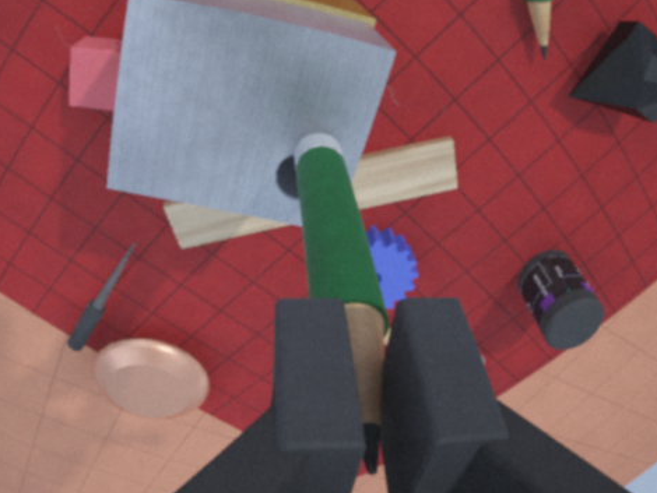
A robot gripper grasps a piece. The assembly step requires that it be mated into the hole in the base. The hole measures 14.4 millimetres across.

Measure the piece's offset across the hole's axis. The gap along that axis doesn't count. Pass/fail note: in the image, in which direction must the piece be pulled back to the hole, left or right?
Left
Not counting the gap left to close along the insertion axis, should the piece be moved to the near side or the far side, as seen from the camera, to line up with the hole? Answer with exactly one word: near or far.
far
